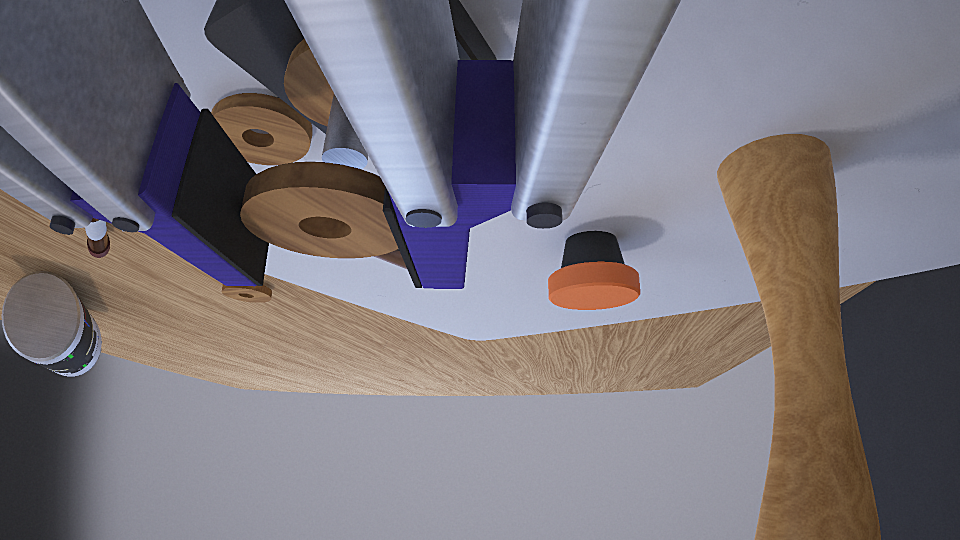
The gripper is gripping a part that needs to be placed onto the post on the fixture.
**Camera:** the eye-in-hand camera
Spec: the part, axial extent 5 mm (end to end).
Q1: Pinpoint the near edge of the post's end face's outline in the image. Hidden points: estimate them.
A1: (346, 148)
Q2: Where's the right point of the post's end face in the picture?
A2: (367, 163)
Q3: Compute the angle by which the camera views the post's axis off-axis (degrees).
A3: 59.9 degrees
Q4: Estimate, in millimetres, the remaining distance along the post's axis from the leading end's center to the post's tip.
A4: 11.4 mm
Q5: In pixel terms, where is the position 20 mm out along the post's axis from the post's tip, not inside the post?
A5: (332, 250)
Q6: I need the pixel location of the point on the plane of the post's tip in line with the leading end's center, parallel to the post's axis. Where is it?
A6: (335, 154)
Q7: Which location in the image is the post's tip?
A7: (344, 160)
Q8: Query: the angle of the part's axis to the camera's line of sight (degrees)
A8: 64.8 degrees
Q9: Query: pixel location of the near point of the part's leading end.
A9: (333, 162)
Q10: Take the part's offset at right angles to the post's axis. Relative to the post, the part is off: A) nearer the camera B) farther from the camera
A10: A
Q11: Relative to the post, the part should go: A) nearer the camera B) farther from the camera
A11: B
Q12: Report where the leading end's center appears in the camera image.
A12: (328, 204)
